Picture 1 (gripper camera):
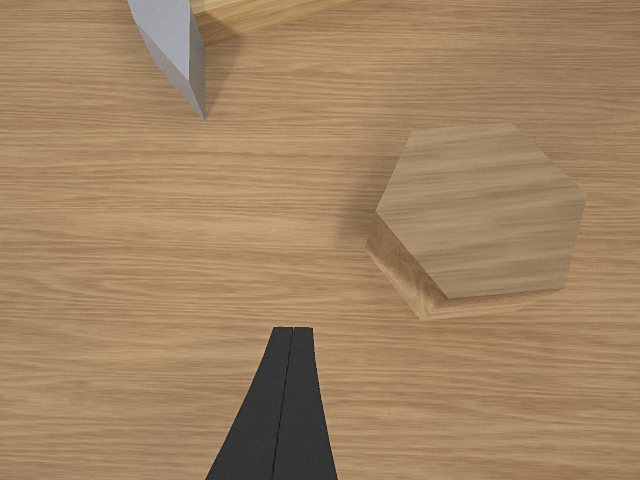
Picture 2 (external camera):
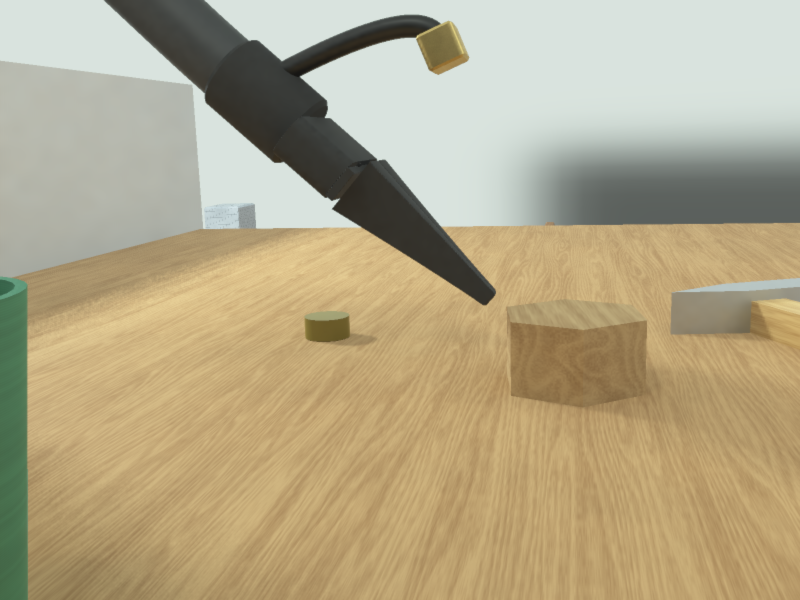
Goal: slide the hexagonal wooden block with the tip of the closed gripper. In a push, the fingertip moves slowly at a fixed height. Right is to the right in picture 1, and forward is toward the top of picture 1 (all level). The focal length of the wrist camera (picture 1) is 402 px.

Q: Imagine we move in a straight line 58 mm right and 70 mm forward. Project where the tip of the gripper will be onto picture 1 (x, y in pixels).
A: [434, 170]

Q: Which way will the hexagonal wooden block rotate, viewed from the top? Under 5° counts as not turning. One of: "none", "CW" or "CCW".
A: CW

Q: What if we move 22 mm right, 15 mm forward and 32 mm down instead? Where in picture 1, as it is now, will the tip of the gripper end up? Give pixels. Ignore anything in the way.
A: [348, 313]

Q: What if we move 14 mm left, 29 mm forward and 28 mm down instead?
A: [267, 280]
